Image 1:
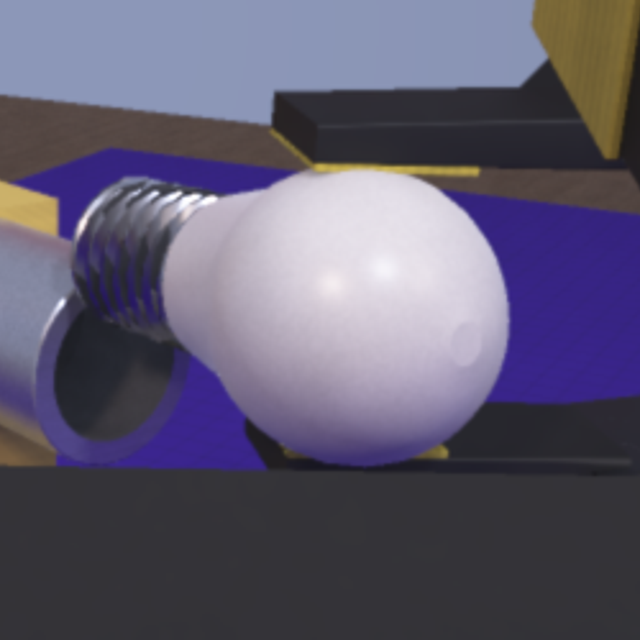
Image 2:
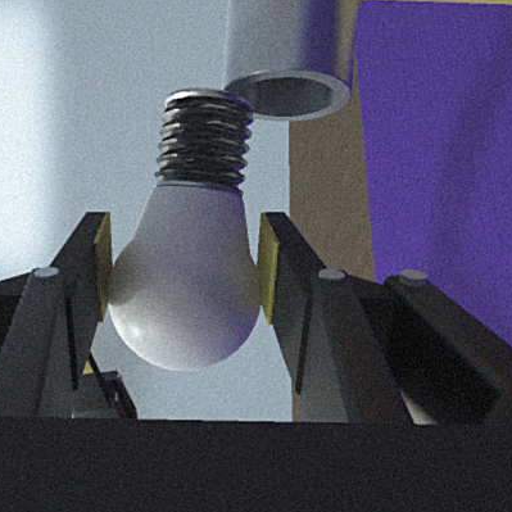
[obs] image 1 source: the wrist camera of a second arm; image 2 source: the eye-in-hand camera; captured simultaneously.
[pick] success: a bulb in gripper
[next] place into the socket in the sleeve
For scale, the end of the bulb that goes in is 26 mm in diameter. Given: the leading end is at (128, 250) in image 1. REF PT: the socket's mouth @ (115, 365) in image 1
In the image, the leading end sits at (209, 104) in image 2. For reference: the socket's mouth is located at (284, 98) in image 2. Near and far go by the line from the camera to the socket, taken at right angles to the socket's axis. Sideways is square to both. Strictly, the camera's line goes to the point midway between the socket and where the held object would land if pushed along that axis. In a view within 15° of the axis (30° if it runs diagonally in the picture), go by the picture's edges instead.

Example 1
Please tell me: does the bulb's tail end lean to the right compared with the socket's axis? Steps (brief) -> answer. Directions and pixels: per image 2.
Leading end at (209, 104)
50 mm back along its center line: (185, 281)
If it were straight, that would be at (196, 282)
The difference has a component of 11.1 px to the left
At about 3.61 px/mm, that's 11.1 / 3.61 = 3.1 mm
Its tail end leans asin(3.1 / 50) = 4° that way, so its leading end points to the right
So: No
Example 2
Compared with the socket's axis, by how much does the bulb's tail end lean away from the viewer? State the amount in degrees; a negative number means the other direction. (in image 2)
3
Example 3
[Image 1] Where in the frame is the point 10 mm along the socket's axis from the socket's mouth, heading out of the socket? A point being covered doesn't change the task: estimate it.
(153, 381)
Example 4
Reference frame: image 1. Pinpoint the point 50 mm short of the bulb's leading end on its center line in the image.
(336, 308)
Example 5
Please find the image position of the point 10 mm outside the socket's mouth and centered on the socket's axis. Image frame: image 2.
(282, 134)
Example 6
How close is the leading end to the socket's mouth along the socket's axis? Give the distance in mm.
2.7 mm
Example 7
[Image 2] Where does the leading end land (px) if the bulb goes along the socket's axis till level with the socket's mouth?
(209, 94)
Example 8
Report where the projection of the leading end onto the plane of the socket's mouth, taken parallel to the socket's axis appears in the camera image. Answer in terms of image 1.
(118, 247)
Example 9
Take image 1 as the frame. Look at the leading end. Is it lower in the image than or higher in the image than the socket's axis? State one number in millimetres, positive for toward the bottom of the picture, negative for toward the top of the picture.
-18.8
